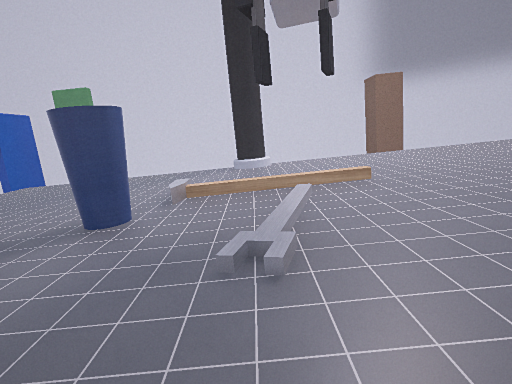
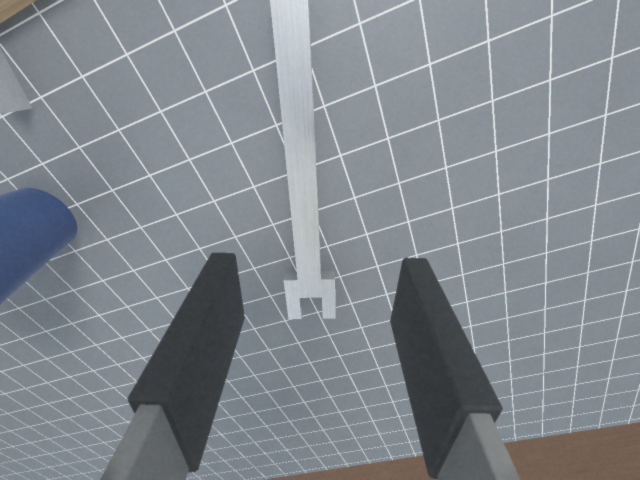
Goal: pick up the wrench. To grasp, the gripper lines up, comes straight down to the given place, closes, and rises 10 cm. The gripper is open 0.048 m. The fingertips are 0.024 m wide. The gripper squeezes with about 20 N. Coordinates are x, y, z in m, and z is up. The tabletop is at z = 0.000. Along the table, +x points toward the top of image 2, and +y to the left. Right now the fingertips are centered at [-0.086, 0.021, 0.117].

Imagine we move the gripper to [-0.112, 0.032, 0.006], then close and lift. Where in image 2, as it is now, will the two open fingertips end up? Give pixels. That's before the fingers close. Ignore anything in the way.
[268, 210] and [339, 212]

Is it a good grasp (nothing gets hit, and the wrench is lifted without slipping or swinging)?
Yes.

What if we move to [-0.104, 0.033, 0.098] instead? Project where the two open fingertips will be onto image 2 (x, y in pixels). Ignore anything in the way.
[227, 290] and [347, 293]

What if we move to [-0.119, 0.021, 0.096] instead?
[263, 314] and [375, 317]

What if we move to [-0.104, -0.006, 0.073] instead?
[326, 255] and [429, 258]

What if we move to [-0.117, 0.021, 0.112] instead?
[255, 342] and [381, 345]
